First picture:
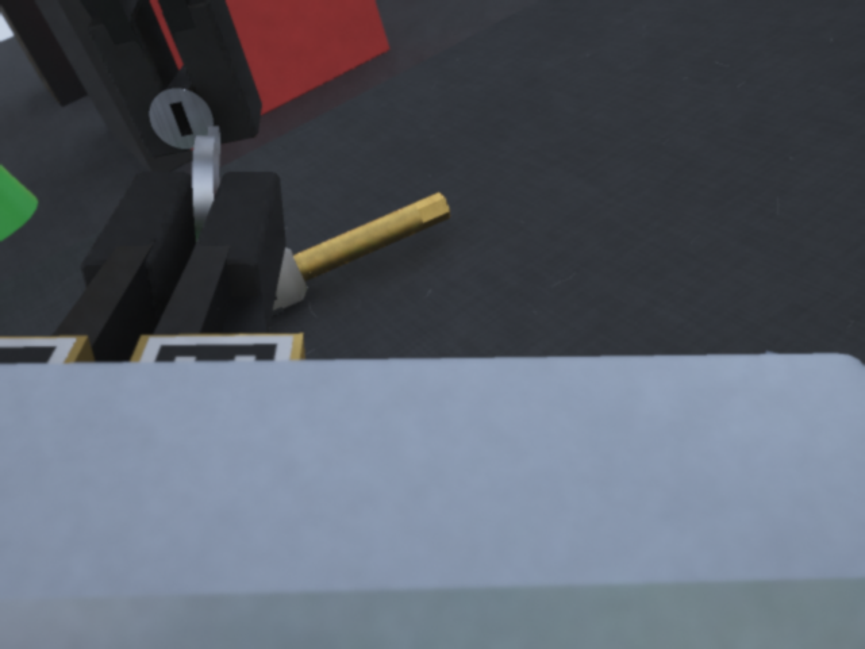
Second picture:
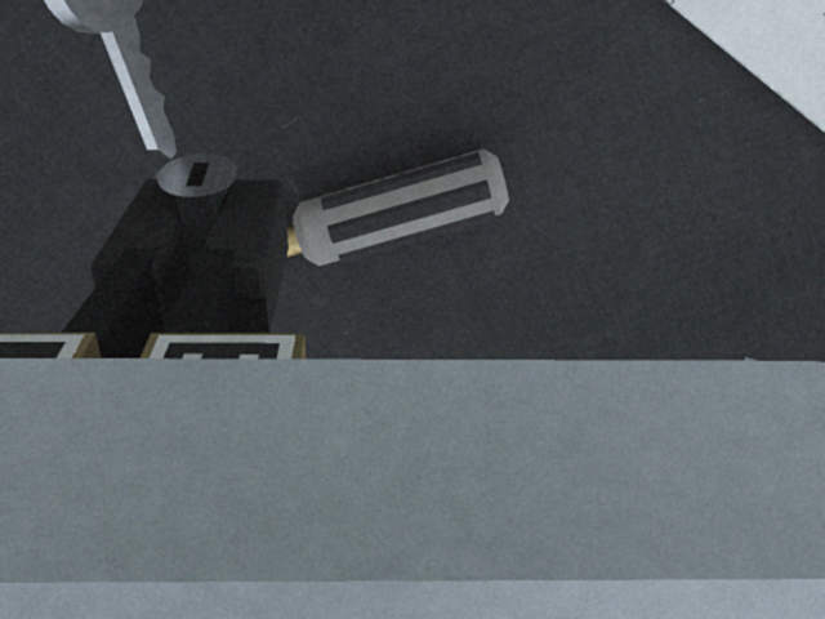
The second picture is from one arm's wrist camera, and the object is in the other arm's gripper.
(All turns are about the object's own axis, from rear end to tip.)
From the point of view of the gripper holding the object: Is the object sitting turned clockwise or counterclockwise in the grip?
Clockwise
